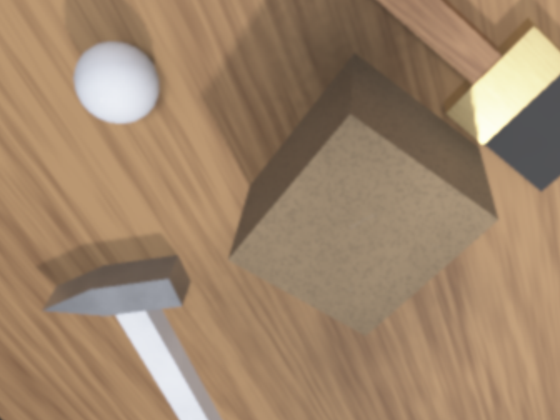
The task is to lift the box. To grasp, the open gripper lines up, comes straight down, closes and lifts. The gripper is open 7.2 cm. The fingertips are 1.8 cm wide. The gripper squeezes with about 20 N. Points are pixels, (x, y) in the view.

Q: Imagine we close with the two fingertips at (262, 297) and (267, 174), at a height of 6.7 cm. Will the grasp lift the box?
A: No
